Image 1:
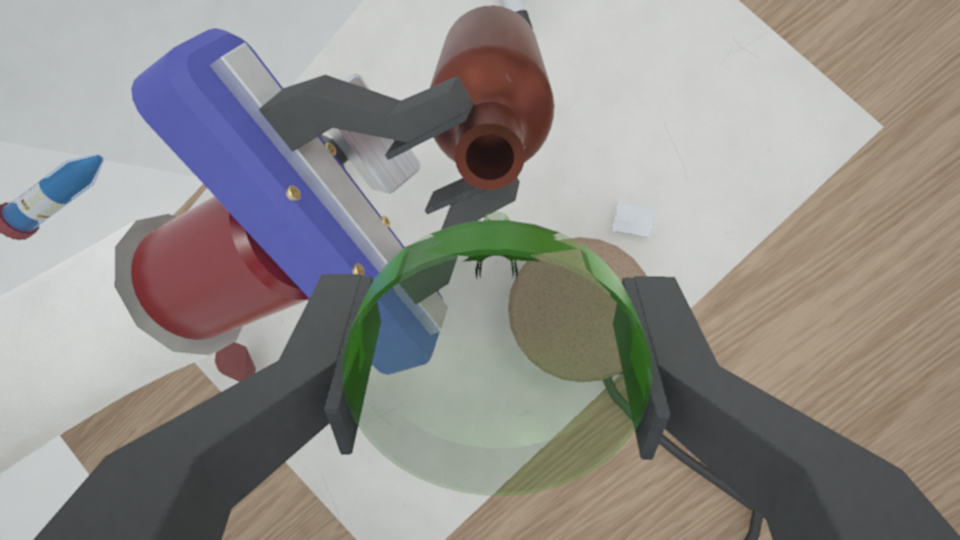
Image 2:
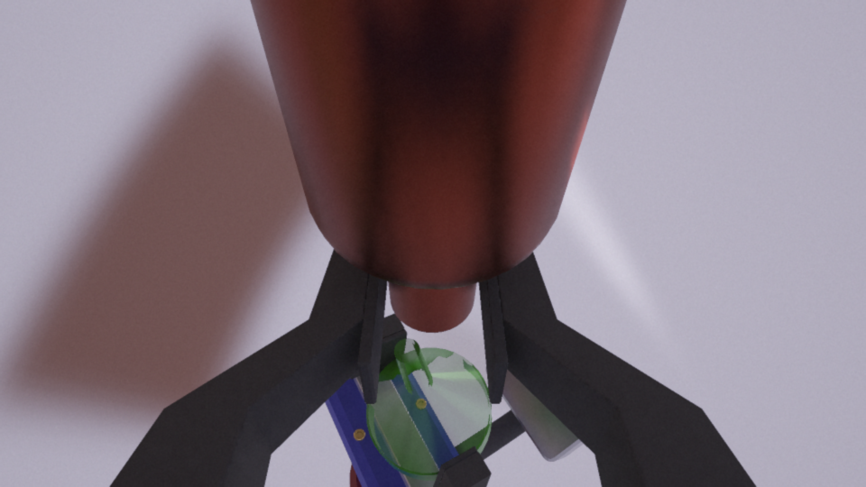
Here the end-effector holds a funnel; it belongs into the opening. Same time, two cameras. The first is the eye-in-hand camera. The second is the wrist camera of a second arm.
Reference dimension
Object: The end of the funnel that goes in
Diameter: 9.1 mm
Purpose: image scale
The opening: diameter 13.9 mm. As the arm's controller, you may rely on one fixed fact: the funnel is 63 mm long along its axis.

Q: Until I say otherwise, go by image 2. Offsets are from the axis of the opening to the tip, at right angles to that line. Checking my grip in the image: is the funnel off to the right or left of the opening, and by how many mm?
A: Left, 6.8 mm

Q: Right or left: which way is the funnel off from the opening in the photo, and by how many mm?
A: Left, 6.8 mm

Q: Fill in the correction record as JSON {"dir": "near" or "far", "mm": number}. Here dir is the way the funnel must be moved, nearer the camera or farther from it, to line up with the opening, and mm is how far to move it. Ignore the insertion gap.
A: {"dir": "far", "mm": 1.4}

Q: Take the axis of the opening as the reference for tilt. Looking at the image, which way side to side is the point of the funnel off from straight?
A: Left

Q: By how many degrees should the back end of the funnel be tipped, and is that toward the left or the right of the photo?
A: 7°, toward the left.

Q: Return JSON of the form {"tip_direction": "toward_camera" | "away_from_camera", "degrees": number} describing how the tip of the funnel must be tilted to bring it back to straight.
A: {"tip_direction": "away_from_camera", "degrees": 3}
